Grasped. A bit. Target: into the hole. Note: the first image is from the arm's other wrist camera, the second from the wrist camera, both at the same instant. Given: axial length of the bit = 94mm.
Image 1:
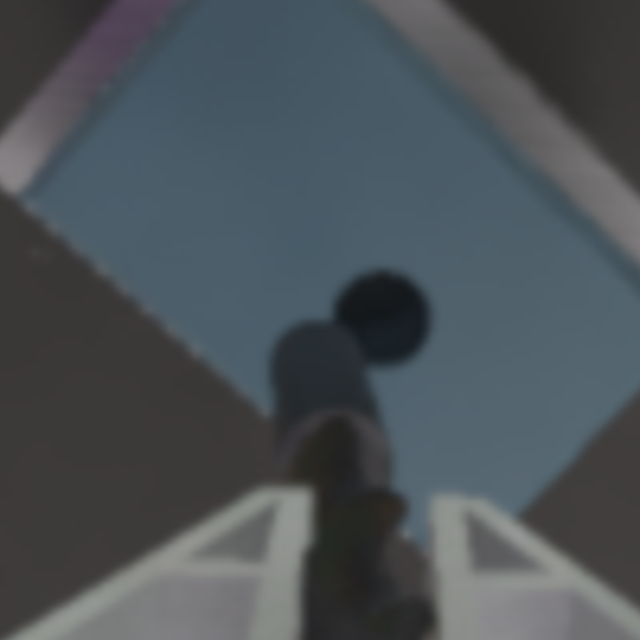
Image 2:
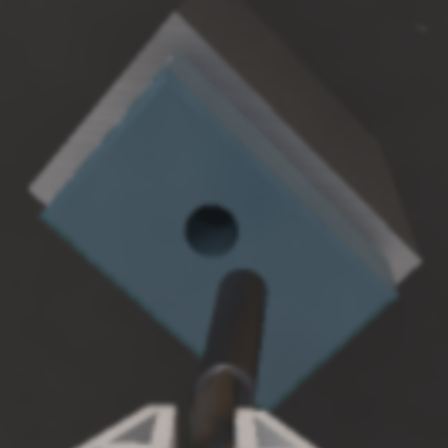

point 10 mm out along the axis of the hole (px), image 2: (208, 245)
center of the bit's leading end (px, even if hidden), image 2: (243, 290)
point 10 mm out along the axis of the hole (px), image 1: (385, 340)
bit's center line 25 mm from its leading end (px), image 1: (327, 421)

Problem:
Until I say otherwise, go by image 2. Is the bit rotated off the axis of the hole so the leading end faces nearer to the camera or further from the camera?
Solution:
nearer

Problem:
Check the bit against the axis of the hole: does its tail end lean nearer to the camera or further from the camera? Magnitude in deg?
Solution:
3° further

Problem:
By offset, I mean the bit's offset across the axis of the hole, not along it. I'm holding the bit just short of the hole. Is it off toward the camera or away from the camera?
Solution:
It's off away from the camera.

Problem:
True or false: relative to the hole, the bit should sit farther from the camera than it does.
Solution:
False
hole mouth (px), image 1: (381, 320)
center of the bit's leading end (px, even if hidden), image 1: (316, 364)
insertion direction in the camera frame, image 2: [0.06, -0.52, 0.85]

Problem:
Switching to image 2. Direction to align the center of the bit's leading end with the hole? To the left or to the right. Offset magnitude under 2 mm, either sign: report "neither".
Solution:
left

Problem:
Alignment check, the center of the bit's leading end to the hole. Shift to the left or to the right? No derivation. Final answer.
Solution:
left
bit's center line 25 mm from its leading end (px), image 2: (233, 346)
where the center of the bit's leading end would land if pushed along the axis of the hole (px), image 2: (248, 243)
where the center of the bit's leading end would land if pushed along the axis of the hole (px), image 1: (313, 299)
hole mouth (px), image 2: (211, 231)

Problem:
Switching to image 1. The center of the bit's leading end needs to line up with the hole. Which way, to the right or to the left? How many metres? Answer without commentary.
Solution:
0.0082 m right
